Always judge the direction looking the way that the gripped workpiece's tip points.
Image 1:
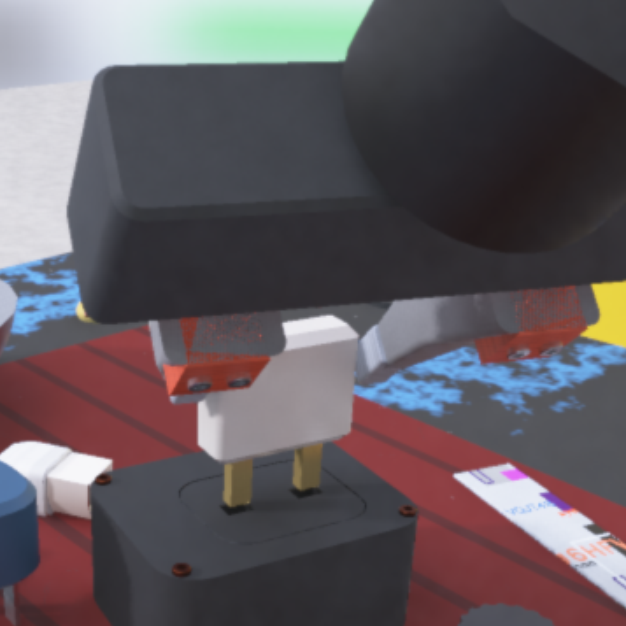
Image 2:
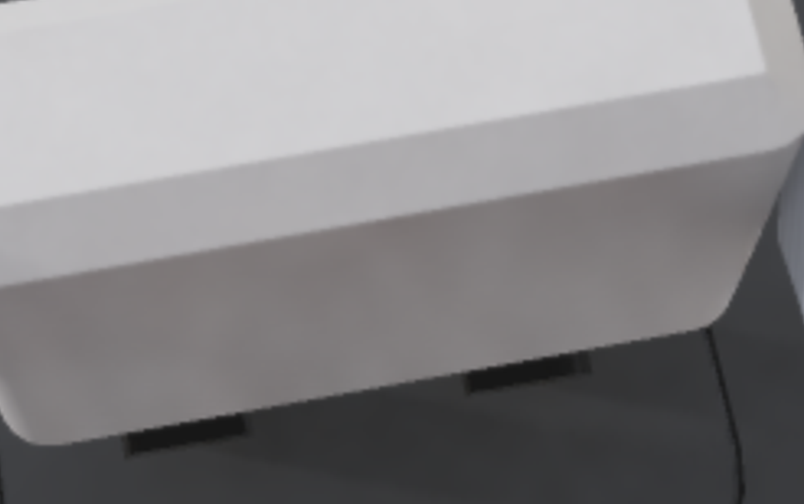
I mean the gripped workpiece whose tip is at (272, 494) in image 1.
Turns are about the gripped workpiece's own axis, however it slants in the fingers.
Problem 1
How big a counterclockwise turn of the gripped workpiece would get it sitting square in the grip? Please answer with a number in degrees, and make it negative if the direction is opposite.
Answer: -10
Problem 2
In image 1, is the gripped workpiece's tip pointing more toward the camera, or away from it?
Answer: away
